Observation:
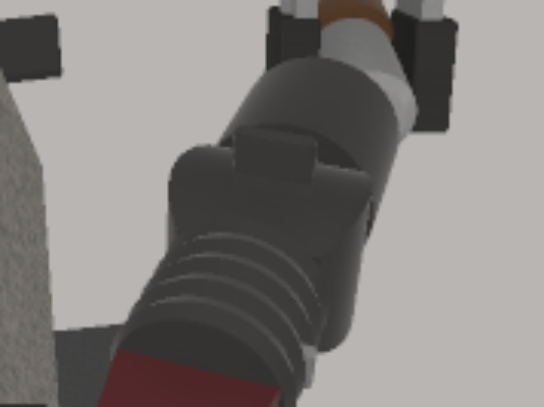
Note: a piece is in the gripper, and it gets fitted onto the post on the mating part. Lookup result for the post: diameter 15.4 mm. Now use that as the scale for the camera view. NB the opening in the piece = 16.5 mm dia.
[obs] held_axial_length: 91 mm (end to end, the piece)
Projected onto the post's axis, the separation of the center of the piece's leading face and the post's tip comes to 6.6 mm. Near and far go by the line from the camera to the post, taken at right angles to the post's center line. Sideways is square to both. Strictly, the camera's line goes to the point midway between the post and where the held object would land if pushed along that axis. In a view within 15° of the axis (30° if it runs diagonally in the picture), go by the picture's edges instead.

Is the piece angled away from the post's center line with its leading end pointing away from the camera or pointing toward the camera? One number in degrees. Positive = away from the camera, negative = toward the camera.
7

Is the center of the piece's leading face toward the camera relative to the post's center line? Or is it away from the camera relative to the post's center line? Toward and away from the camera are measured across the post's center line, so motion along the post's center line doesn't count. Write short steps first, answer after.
Leading end at [318, 130], post at [370, 121]
Gap along the axis ≈ 6.6 mm
Pushed straight on, it lands at [313, 110]
Its miss has a component of 27.1 px toward the camera
Scale that way ≈ 5.48 px/mm
Offset = 27.1 / 5.48 = 4.9 mm
Answer: Toward

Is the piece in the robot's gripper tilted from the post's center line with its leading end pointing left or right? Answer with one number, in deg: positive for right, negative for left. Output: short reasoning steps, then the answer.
Leading end at [318, 130]
50 mm back along its center line: [228, 323]
If it were straight, that would be at [372, 339]
The difference has a component of 132.8 px left
At about 8.65 px/mm, that's 132.8 / 8.65 = 15.4 mm
Its rear end leans asin(15.4 / 50) = 18° that way, so its leading end points right
Answer: 18

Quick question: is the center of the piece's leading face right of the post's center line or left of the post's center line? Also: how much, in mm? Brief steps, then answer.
Leading end at [318, 130], post at [370, 121]
Gap along the axis ≈ 6.6 mm
Pushed straight on, it lands at [313, 110]
Its miss has a component of 51.7 px left
Scale that way ≈ 6.38 px/mm
Offset = 51.7 / 6.38 = 8.1 mm
Answer: Left, 8.1 mm
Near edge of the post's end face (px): [362, 91]
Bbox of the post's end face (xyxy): [335, 89, 406, 151]
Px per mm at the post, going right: 6.4
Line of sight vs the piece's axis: 29°
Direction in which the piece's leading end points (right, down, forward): [0.33, -0.52, 0.79]
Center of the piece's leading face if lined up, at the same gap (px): [377, 141]
